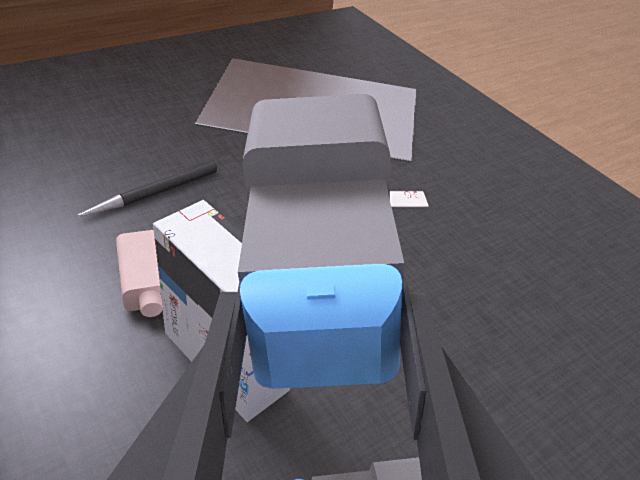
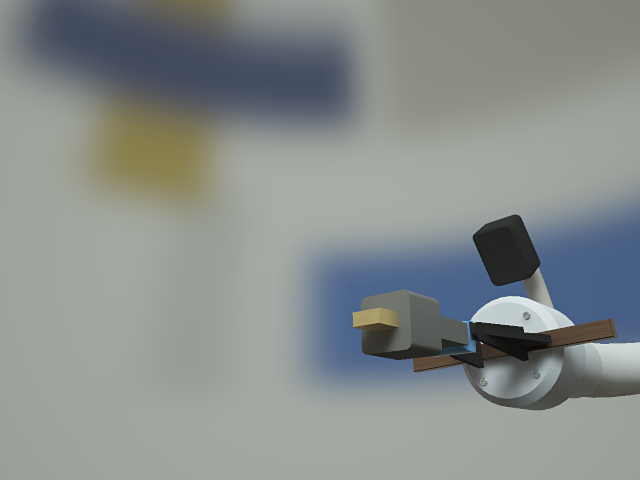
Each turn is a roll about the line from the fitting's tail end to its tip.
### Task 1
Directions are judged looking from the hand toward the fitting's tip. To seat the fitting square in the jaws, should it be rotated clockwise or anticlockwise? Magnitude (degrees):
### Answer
clockwise, 3°
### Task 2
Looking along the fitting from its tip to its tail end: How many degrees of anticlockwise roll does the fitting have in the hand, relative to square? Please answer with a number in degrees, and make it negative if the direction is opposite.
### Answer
-3
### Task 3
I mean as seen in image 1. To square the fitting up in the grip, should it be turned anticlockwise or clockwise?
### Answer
clockwise
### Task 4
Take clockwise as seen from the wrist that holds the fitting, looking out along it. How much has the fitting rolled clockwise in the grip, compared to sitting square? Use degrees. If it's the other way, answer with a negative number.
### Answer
-3
